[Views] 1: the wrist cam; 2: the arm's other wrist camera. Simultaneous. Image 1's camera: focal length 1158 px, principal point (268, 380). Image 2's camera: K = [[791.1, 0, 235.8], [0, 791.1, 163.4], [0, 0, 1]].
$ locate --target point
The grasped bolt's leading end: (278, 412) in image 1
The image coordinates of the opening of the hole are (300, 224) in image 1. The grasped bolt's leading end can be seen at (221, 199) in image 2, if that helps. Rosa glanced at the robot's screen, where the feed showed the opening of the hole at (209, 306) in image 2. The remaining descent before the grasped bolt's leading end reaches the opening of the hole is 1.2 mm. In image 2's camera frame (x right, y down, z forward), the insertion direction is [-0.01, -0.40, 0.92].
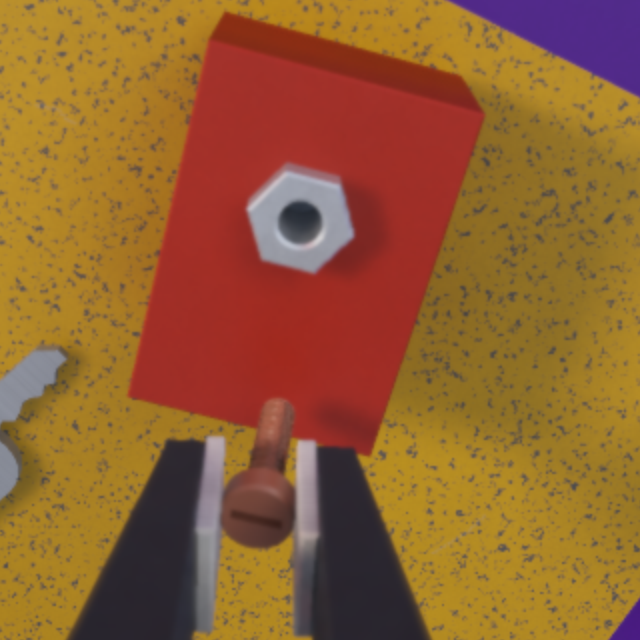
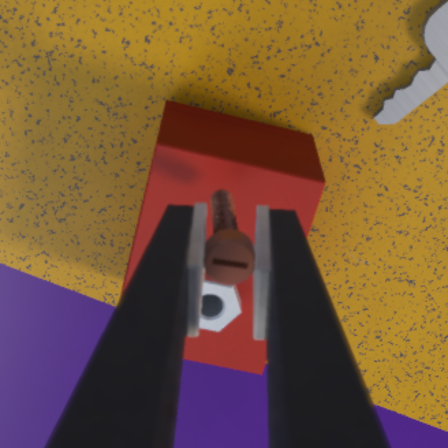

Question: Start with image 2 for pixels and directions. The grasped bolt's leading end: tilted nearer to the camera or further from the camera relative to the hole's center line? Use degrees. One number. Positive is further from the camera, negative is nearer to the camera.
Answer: 2
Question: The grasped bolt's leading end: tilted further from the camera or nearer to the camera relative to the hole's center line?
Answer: further
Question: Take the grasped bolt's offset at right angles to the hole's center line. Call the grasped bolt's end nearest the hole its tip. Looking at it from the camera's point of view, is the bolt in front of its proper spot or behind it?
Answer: front
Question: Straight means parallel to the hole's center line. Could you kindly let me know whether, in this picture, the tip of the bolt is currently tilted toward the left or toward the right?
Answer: The tip is tilted toward the left.
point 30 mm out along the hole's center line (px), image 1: (296, 304)
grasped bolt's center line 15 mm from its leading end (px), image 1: (267, 465)
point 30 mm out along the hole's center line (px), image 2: (206, 394)
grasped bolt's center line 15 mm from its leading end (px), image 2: (225, 231)
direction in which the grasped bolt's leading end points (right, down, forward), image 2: [-0.07, -0.37, 0.93]
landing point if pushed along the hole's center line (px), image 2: (221, 196)
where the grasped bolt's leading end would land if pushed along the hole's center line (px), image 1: (278, 409)
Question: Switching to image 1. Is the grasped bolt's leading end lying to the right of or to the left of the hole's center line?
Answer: left
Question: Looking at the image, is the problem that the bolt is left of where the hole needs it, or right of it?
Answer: It's left of it.
